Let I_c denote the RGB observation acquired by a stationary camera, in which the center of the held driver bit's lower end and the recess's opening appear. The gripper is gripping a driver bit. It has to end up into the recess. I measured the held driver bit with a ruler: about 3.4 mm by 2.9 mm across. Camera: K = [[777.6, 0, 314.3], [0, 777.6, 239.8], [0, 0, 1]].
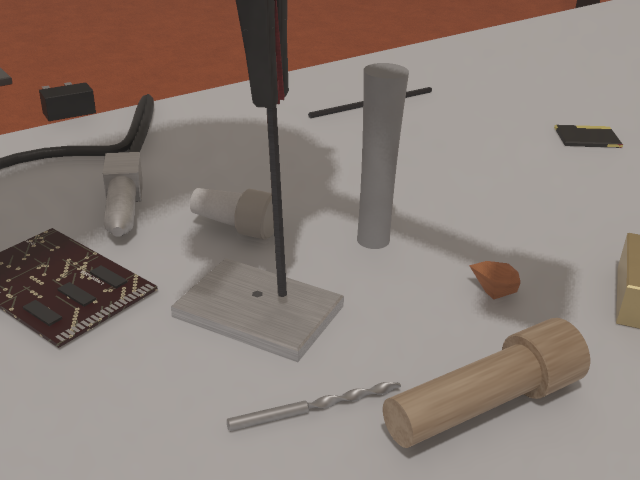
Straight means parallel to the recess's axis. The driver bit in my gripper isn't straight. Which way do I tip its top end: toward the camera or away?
Toward the camera.
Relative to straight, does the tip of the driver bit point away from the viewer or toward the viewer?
toward
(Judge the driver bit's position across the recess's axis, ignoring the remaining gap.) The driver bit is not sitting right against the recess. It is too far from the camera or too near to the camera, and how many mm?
Too near to the camera, by 5.7 mm.
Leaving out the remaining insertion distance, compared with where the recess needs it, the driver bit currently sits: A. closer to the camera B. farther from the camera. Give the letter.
A
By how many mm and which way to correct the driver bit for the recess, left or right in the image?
8.6 mm left
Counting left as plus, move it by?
8.6 mm
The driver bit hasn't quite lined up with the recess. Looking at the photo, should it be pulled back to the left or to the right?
It should be pulled back to the left.
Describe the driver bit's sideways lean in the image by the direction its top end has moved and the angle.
Left, 3°
